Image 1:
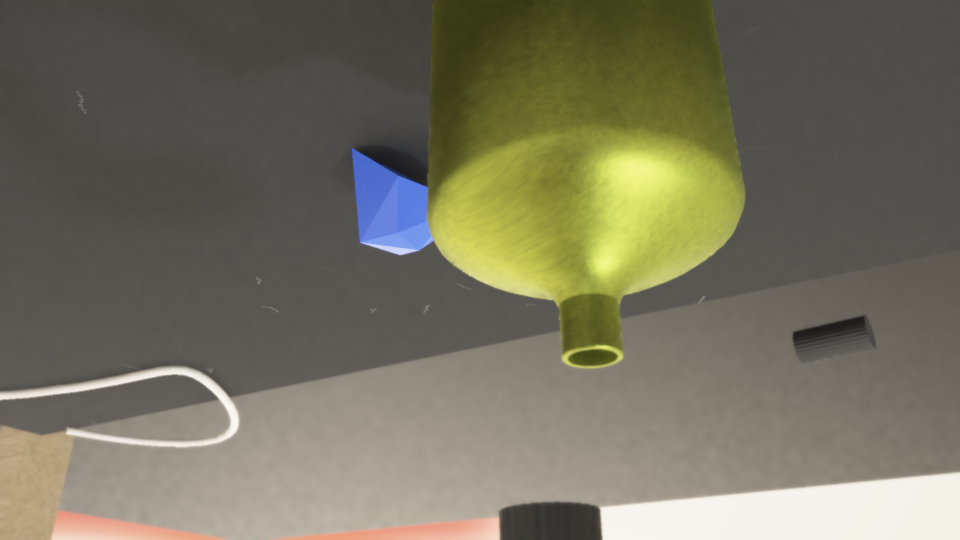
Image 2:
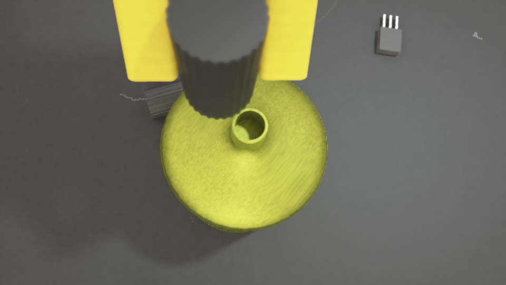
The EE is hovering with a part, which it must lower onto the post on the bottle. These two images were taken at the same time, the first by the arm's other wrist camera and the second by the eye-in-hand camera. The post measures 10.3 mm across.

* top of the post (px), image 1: [592, 358]
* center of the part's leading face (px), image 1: [549, 510]
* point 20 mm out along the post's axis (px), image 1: [601, 478]
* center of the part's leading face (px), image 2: [218, 85]
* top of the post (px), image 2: [250, 125]
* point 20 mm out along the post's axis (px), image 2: [255, 102]
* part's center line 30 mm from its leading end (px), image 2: [218, 16]
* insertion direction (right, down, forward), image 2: [-0.08, 0.21, 0.97]
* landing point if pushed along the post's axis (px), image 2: [219, 117]
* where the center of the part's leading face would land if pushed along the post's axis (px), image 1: [542, 353]
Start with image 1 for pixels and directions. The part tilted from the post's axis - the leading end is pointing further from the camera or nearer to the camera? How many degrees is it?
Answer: nearer, 1°
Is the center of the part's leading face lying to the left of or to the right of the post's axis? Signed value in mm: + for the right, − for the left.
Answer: -8
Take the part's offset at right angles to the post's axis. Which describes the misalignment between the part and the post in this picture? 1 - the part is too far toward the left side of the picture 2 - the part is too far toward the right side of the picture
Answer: 1
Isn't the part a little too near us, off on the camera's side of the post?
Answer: Yes
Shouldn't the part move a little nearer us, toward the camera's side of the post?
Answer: No
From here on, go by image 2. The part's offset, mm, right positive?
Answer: -9 mm
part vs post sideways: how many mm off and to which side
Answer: 9 mm, left
